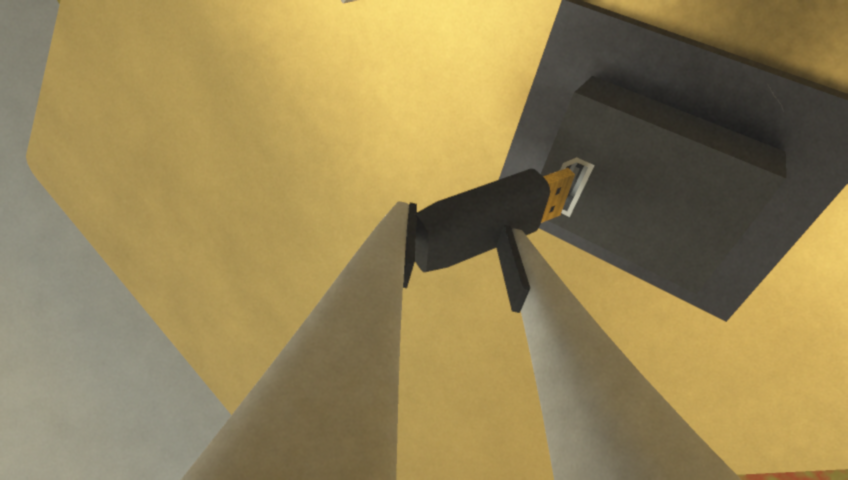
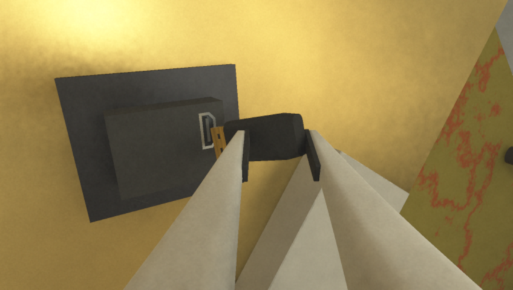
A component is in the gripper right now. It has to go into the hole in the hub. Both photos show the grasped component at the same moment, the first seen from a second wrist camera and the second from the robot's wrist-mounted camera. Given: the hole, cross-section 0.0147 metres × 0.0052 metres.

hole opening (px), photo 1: (568, 186)
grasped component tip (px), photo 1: (562, 189)
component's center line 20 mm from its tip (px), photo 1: (498, 214)
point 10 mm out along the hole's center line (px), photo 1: (557, 201)
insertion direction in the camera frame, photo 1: [0.50, -0.47, 0.72]
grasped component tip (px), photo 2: (216, 142)
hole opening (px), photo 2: (208, 130)
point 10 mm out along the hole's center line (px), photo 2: (216, 135)
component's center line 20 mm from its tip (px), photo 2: (252, 139)
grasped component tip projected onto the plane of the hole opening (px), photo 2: (209, 137)
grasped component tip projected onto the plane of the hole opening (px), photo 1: (573, 175)

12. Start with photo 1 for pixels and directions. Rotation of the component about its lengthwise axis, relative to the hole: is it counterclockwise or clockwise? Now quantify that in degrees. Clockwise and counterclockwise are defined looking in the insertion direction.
0°

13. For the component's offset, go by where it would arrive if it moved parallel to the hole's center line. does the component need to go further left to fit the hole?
yes

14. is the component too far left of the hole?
no

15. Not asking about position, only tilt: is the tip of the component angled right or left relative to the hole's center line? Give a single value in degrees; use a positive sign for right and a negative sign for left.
31

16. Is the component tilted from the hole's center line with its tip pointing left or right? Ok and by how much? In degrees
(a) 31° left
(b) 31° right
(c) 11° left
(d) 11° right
b

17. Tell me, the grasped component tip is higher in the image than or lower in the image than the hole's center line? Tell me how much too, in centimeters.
0.35 cm higher

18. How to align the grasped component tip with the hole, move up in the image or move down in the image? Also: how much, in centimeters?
0.35 cm down
